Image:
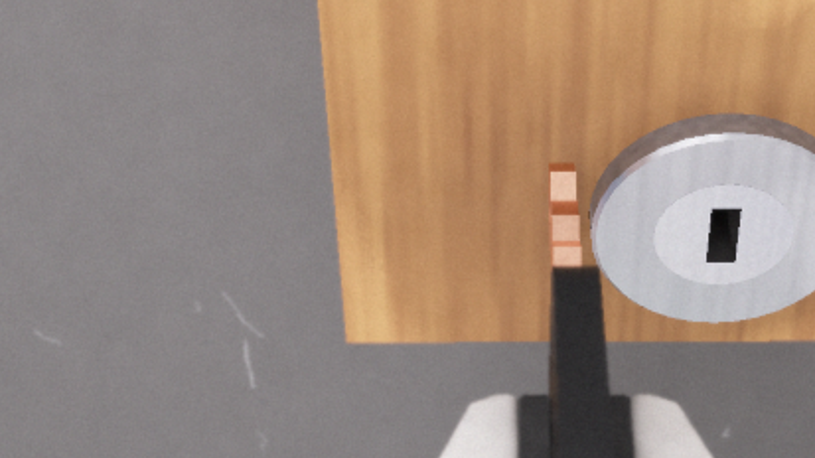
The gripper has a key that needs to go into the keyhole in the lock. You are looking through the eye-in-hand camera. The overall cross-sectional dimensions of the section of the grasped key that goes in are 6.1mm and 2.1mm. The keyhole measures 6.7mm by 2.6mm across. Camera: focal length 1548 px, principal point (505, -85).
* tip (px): (561, 171)
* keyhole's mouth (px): (723, 235)
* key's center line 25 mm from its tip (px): (572, 406)
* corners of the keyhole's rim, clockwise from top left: (711, 207), (741, 207), (735, 262), (705, 262)
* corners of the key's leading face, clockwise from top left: (548, 162), (574, 162), (573, 180), (548, 180)
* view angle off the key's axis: 39 degrees
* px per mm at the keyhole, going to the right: 11.6
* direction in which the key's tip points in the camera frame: [0.00, -0.50, 0.87]
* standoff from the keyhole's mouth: 2.1 mm
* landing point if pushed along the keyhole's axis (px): (560, 153)
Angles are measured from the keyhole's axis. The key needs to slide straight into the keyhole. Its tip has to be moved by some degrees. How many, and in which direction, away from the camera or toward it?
4 degrees, toward the camera.
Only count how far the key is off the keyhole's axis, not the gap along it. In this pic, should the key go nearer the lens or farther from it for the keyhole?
Farther
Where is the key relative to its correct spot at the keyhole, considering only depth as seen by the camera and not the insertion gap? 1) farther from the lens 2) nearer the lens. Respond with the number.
2
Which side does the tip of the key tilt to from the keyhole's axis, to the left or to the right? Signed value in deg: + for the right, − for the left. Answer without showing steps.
0
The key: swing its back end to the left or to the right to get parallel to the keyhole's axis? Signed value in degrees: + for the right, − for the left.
0
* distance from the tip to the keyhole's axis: 17.3 mm
